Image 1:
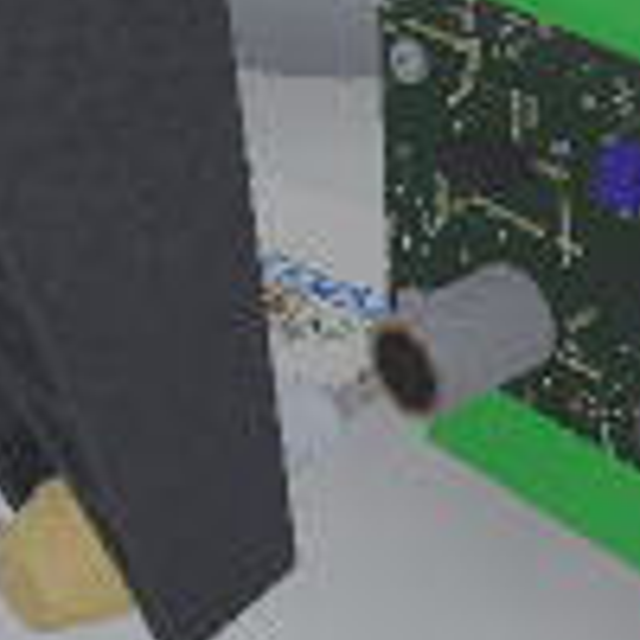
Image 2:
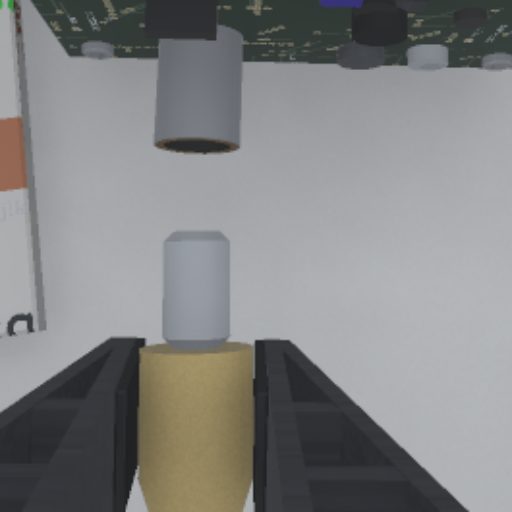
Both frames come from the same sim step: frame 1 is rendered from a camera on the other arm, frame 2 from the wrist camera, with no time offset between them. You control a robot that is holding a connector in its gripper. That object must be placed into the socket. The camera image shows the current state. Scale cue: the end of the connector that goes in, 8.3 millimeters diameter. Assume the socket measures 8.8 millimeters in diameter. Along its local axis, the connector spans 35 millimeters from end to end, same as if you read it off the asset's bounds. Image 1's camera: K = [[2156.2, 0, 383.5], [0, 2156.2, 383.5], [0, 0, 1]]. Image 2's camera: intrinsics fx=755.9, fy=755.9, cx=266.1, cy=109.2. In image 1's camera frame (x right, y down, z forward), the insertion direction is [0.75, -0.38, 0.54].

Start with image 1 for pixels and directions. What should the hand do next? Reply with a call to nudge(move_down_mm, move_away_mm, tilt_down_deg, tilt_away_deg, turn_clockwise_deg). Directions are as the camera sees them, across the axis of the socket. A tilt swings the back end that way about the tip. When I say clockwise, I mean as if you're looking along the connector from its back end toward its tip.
nudge(0.4, 0.9, -3, 0, 0)
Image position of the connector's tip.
(321, 407)
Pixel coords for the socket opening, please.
(405, 370)
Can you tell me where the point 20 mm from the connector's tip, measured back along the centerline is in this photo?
(157, 506)
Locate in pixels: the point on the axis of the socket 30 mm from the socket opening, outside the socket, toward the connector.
(159, 495)
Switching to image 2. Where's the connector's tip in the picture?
(196, 231)
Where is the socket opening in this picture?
(197, 146)
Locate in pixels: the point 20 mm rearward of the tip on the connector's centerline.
(196, 399)
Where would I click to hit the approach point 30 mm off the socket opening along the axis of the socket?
(187, 389)
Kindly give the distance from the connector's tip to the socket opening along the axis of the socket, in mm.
11
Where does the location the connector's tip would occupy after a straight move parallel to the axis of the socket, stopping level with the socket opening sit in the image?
(199, 144)
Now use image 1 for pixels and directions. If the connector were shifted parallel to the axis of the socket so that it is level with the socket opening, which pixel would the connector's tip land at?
(407, 364)
